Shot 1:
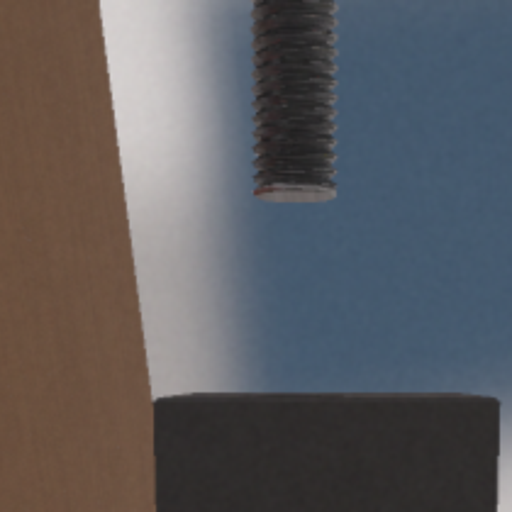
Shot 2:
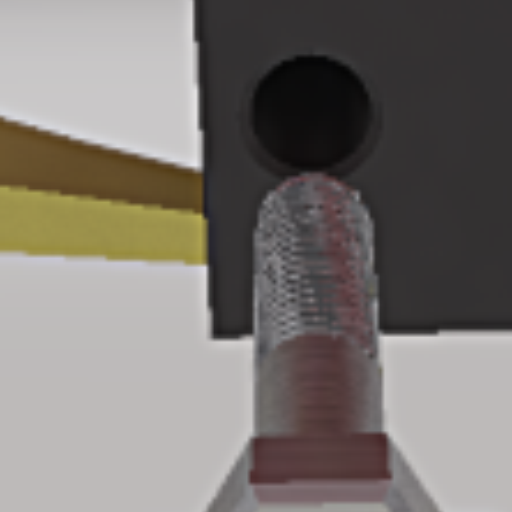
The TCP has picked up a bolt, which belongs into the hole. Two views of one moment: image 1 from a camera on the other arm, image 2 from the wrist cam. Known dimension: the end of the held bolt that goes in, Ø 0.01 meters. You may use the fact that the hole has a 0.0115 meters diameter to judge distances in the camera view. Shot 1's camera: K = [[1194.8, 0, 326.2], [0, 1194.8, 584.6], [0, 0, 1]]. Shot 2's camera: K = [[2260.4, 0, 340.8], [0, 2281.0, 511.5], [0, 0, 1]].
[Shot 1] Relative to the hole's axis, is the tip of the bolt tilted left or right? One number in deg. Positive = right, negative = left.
0
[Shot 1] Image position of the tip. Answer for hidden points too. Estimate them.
(295, 197)
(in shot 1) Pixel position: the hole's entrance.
(290, 395)
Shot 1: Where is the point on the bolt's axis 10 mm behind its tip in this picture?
(294, 105)
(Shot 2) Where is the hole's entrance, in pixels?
(310, 117)
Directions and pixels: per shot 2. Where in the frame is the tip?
(313, 225)
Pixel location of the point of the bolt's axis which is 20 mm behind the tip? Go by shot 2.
(316, 333)
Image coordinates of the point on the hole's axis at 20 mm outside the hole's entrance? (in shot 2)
(313, 205)
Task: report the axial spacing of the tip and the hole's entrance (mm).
23
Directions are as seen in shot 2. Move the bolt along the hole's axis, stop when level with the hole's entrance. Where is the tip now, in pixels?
(311, 123)
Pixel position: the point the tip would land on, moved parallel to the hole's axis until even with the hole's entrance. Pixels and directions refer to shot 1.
(296, 395)
